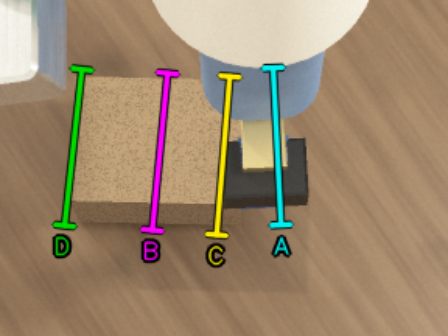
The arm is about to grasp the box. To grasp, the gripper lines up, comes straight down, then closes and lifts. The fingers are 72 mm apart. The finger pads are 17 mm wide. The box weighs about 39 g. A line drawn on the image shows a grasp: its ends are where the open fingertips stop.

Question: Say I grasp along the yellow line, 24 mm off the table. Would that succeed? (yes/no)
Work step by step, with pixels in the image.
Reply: Open fingertips: [216, 234] and [229, 76]
Way in: clear.
The fingers overlap it by 15 mm from their tips.
Width at the pads: 55 mm
Once gripped, the pads press on it head-on.
Weight: about 39 g
Center of mass: [159, 152], 30 mm horizontally from the middle of where it's gripped
The pads can hold that.
Answer: yes
